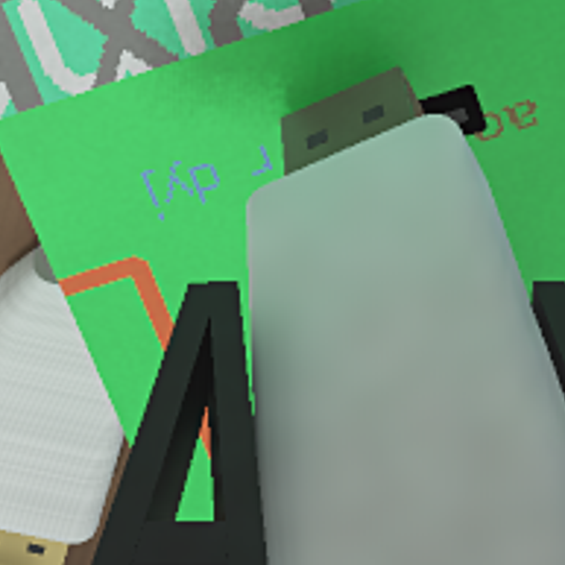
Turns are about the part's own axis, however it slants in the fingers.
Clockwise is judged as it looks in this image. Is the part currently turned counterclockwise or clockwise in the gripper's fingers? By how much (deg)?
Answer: Counterclockwise, 28°

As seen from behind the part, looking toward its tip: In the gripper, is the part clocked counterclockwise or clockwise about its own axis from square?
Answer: Counterclockwise

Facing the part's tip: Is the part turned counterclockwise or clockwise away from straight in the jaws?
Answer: Clockwise
